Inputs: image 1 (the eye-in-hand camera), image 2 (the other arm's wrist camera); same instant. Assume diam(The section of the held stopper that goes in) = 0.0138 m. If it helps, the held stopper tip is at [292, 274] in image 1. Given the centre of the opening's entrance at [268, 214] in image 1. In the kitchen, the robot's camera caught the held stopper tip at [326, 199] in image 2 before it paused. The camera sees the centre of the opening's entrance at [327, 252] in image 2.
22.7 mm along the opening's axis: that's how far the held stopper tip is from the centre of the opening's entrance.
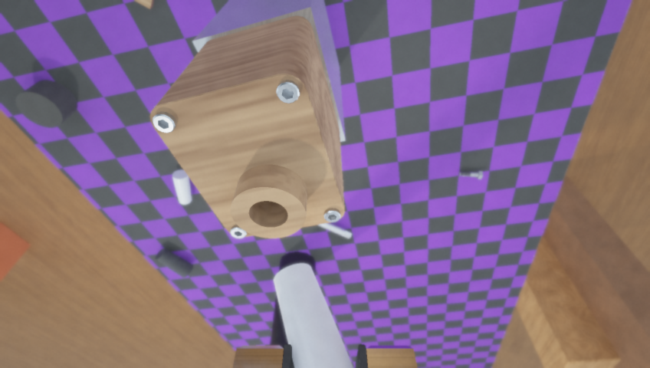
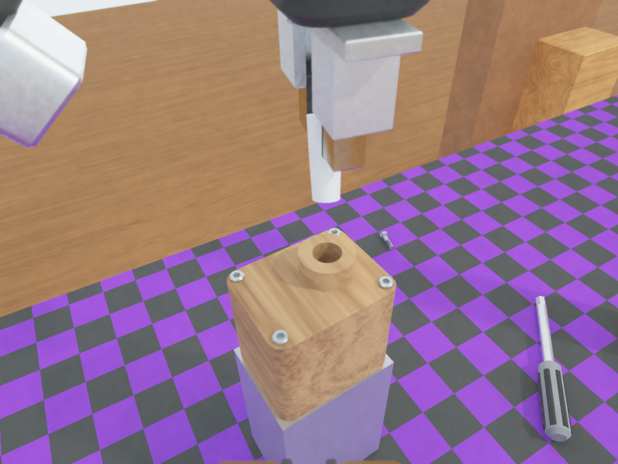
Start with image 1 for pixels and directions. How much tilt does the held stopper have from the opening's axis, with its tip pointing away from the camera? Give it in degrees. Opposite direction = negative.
-2
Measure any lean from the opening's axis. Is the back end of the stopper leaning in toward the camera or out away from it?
away
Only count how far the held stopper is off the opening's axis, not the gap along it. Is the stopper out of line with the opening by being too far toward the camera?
No
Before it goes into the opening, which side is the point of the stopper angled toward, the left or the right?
It's angled toward the left.
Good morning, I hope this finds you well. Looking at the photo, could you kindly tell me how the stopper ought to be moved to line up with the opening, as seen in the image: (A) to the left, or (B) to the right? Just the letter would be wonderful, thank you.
A
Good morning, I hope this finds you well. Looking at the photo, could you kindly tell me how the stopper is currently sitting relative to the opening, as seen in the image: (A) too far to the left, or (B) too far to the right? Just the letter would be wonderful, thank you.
B
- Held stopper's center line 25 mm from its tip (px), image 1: [320, 356]
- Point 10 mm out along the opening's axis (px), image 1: [264, 236]
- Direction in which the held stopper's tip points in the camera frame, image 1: [-0.35, -0.69, 0.63]
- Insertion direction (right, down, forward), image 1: [0.00, -0.67, 0.74]
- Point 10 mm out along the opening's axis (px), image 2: [327, 236]
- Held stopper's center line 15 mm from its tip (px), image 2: [325, 165]
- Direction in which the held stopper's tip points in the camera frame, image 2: [0.04, 0.94, 0.34]
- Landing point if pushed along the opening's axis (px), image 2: [325, 237]
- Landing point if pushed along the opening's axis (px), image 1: [297, 220]
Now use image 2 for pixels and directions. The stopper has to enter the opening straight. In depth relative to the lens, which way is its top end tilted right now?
Away from the lens
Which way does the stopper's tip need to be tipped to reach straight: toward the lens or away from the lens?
Away from the lens, by 21°.
